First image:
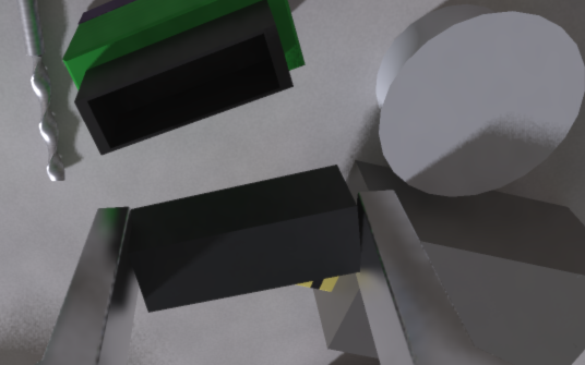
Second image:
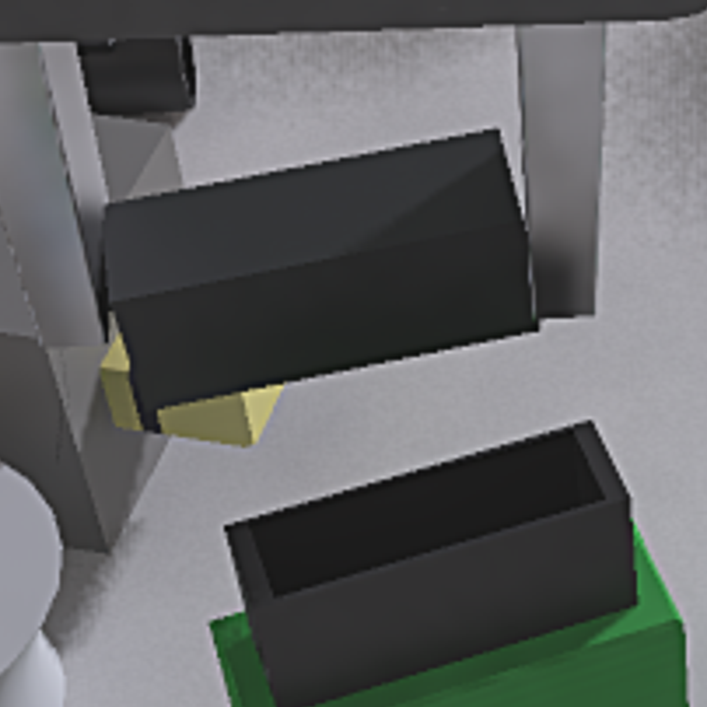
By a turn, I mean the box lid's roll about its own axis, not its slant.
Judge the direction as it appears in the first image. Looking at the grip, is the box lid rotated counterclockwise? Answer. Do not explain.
yes
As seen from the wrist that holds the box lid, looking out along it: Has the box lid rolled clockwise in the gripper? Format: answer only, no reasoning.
no
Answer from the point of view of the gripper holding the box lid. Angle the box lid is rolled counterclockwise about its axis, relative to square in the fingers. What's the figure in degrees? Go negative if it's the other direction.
7
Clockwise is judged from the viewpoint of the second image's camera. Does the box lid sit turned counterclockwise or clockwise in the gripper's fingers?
counterclockwise
